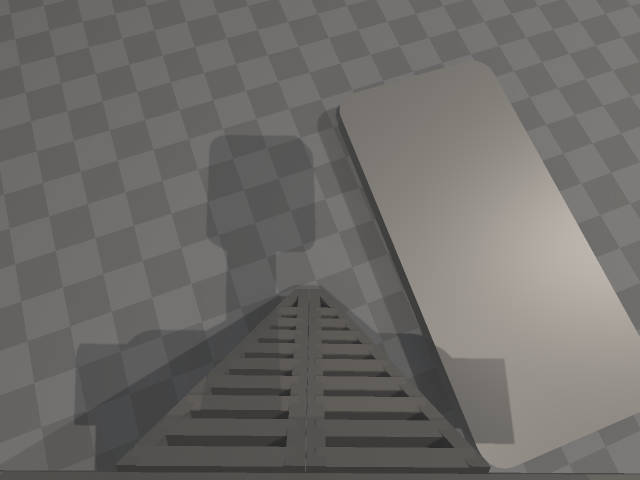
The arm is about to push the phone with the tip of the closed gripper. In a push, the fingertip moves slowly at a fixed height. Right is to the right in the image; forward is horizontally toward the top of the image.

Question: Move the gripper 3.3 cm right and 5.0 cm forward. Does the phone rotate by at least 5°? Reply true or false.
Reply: true

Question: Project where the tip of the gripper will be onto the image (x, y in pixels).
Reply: (396, 167)

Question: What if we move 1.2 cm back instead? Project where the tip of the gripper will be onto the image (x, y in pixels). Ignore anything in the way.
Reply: (308, 332)
